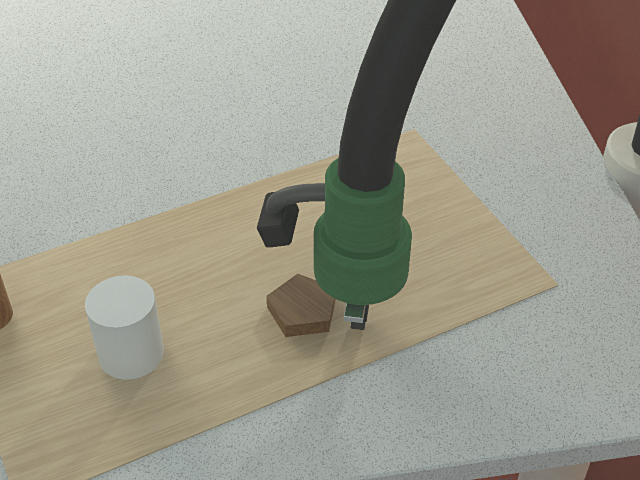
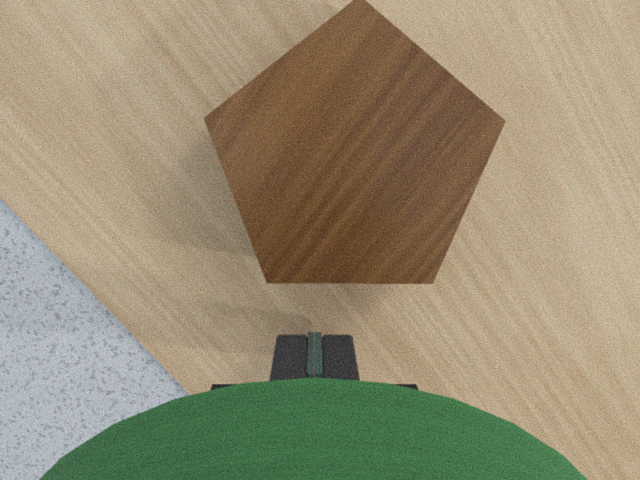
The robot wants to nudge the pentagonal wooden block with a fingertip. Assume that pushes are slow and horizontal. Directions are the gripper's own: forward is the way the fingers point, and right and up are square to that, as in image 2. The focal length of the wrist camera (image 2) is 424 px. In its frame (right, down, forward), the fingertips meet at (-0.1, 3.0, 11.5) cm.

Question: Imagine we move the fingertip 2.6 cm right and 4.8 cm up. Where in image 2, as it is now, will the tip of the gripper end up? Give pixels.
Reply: (423, 176)

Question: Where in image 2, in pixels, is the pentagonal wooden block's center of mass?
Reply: (350, 164)

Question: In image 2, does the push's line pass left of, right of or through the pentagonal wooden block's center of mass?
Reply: Right of it

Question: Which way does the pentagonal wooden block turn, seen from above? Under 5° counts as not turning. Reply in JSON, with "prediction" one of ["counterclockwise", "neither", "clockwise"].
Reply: {"prediction": "counterclockwise"}
